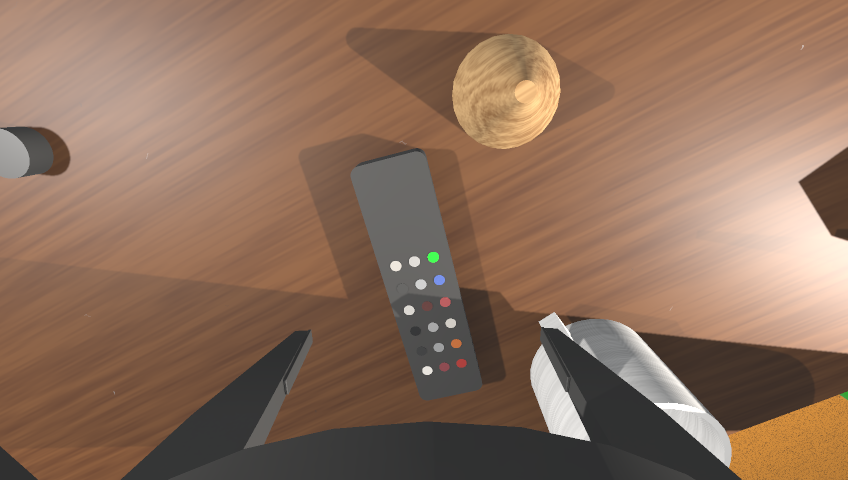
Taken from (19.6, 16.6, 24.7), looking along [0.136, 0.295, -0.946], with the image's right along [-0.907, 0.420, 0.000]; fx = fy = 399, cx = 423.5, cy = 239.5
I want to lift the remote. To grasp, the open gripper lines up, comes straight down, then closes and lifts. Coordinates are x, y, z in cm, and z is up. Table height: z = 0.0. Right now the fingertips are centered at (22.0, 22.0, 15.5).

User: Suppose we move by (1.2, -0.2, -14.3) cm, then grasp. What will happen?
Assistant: It's held firmly, and lifts cleanly.

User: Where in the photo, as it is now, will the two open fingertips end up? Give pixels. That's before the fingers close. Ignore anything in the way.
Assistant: (356, 210) and (456, 209)

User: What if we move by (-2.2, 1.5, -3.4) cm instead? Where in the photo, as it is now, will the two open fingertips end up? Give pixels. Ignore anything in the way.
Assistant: (413, 294) and (587, 292)

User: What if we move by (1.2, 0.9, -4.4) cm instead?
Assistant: (326, 301) and (485, 300)
